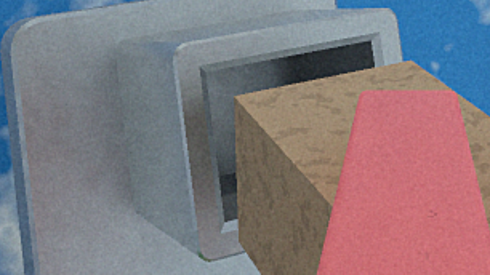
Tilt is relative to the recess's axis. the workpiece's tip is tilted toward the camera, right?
yes
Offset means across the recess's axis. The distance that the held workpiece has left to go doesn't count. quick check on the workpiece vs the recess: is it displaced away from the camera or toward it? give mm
toward the camera, 3 mm
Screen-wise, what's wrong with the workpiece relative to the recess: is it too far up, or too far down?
It's too far down on the screen.
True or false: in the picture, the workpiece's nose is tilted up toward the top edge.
True
